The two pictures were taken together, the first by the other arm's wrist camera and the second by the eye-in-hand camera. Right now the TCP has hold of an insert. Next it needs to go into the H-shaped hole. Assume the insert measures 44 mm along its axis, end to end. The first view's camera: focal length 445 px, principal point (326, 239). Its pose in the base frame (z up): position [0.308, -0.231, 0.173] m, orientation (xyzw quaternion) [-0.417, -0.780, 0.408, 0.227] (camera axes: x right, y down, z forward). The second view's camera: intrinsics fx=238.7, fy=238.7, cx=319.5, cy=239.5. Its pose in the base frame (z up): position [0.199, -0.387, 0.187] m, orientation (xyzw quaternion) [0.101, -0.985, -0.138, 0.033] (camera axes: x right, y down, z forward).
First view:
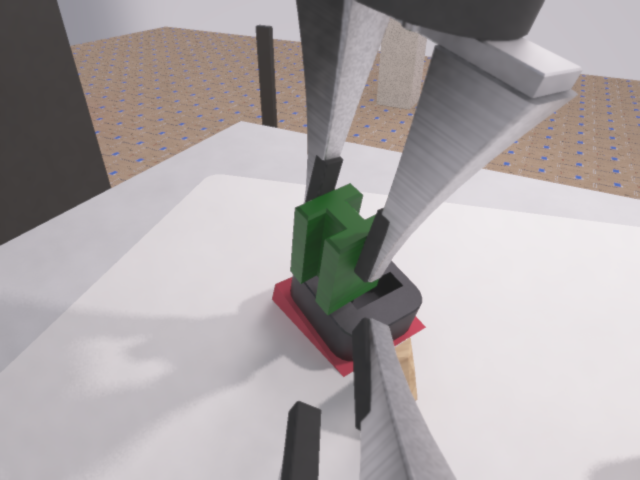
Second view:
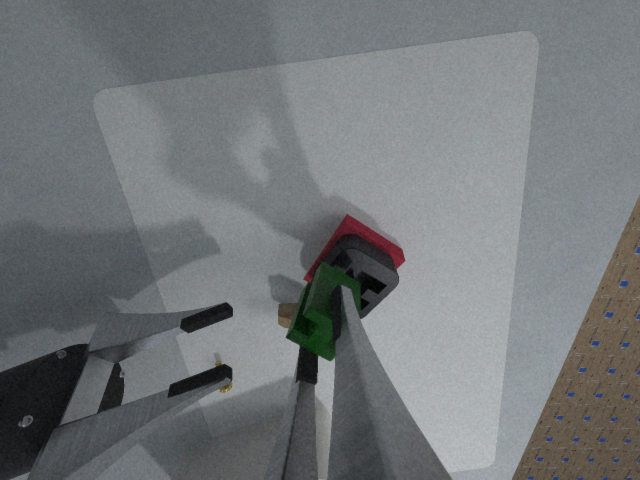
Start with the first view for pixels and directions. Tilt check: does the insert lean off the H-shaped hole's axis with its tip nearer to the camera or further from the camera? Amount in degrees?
3.3° further
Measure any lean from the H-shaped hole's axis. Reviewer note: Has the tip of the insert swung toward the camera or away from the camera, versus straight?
The tip has swung 3.3° away from the camera.
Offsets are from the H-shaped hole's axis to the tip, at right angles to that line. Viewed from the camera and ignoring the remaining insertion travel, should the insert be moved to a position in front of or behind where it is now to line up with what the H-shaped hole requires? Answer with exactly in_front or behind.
behind
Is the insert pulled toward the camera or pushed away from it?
pulled
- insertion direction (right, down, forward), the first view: [-0.15, 0.69, 0.71]
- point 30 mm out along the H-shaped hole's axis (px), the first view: (375, 235)
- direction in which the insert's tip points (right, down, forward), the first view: [-0.10, 0.66, 0.74]
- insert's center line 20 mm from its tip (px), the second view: (326, 305)
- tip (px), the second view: (330, 285)
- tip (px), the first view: (332, 279)
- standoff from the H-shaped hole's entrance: 11 mm
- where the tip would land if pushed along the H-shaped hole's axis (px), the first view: (329, 294)
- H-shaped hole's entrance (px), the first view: (362, 276)
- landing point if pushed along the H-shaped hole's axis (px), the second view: (331, 275)
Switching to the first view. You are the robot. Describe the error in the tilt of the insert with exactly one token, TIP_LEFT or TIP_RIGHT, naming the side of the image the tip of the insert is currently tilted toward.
TIP_RIGHT
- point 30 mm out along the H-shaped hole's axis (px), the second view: (359, 319)
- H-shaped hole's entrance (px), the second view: (357, 289)
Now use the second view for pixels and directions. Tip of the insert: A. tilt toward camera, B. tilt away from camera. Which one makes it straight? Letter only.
A
